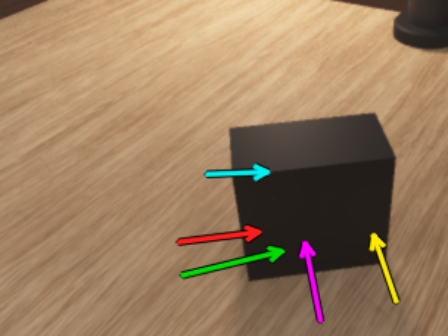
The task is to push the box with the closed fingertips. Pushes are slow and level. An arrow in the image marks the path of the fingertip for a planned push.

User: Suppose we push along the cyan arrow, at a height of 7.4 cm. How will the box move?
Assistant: It slides along with almost no turn.
